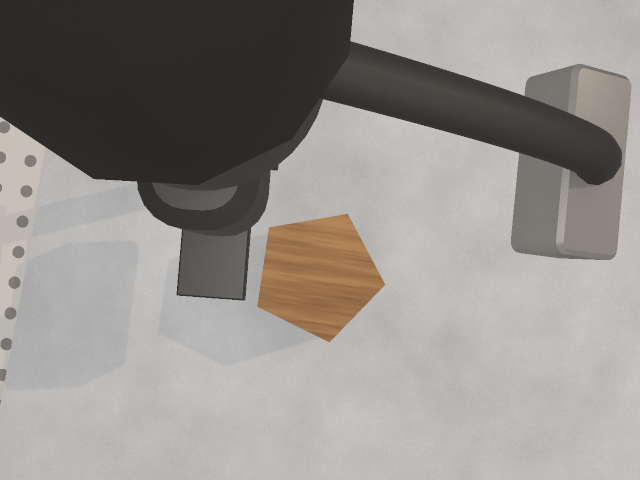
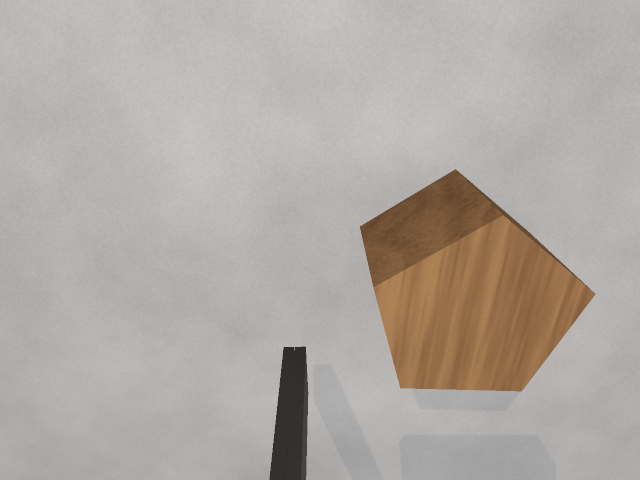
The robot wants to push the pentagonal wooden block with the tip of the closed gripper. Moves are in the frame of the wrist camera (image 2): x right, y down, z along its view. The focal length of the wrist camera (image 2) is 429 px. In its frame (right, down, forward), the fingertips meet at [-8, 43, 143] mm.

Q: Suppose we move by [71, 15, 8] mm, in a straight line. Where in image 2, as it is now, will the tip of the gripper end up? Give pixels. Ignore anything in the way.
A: [499, 404]

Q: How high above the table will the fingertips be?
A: 19 mm

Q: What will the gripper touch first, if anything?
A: Nothing

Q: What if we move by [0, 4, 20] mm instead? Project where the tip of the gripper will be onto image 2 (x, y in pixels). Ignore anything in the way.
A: [299, 363]

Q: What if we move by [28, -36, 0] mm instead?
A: [379, 260]

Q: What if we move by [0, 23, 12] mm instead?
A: [298, 422]
